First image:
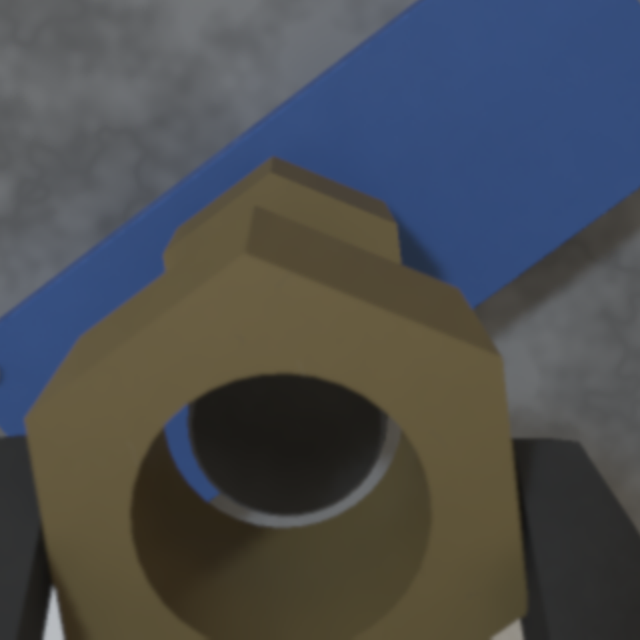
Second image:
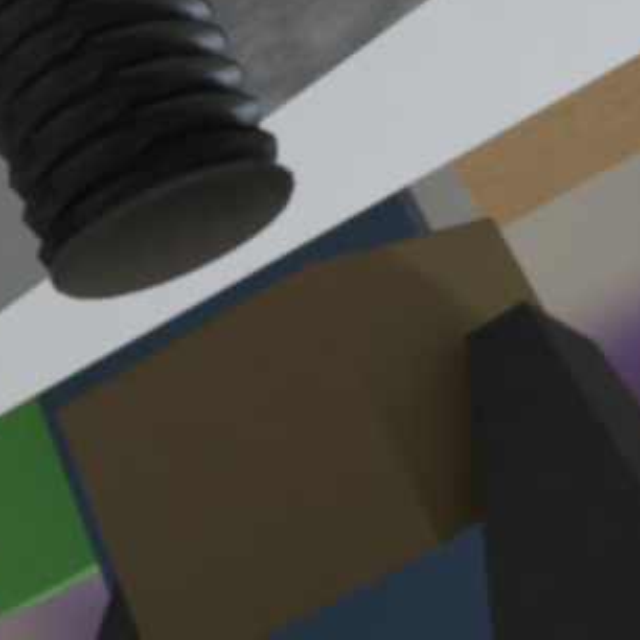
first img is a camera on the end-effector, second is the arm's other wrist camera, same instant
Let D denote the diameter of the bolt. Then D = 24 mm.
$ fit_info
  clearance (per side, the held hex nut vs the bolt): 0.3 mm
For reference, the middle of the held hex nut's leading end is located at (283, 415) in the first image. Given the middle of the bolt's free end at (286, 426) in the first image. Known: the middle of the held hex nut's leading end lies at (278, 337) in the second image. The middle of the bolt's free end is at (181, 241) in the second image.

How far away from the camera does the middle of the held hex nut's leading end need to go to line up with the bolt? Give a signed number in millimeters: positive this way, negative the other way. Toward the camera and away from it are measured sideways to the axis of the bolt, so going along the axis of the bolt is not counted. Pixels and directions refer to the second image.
-4.0

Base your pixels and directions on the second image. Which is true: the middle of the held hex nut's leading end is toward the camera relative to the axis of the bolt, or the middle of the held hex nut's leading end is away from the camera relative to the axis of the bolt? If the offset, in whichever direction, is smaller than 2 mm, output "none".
Away

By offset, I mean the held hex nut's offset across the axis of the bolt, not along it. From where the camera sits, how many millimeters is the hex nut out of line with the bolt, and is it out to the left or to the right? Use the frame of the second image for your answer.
4.3 mm, to the right
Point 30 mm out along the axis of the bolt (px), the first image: (285, 576)
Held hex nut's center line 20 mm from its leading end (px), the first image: (281, 515)
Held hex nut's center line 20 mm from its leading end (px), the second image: (378, 553)
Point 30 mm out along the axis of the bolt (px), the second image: (327, 571)
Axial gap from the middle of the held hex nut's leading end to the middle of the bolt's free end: 10.7 mm
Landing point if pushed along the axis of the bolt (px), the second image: (230, 233)
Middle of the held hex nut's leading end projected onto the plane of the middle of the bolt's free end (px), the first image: (284, 376)

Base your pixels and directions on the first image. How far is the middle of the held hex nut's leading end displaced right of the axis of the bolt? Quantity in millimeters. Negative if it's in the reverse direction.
-0.4

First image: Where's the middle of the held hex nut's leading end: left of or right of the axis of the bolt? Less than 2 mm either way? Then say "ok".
ok
